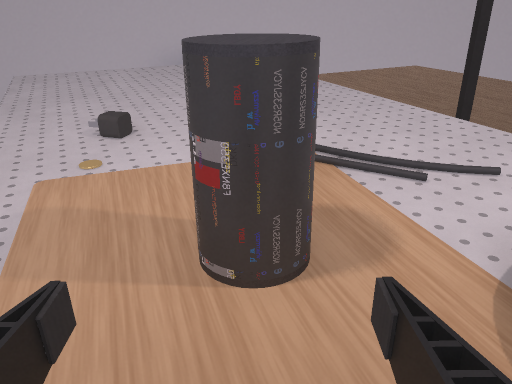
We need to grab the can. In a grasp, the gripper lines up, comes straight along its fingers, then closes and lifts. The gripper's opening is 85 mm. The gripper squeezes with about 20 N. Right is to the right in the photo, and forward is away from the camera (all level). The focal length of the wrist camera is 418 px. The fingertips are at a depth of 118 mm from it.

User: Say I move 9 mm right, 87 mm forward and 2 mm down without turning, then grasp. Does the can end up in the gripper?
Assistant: No

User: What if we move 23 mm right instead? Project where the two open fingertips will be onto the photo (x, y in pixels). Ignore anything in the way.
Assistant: [153, 301] and [454, 298]

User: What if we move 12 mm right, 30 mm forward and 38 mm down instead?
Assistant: [152, 330] and [373, 327]

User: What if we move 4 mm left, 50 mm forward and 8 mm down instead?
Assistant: [116, 238] and [329, 235]

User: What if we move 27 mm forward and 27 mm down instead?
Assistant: [116, 312] and [346, 309]

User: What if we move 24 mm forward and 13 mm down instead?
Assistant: [107, 286] and [351, 283]

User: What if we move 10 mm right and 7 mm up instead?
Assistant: [102, 281] and [411, 277]

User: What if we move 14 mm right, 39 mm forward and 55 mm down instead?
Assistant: [167, 345] and [368, 342]
